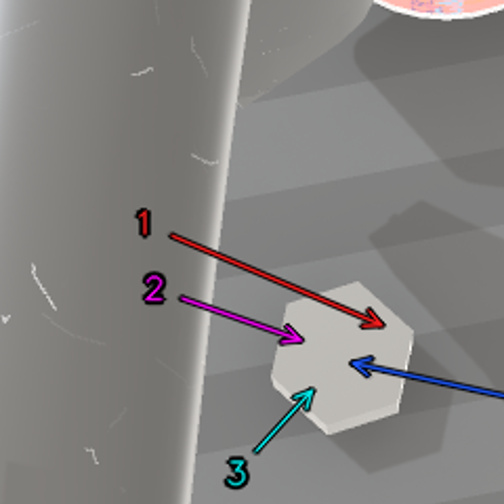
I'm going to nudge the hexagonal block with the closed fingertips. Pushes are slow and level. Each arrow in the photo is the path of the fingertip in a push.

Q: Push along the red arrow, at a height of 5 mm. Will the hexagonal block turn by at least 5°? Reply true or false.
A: true
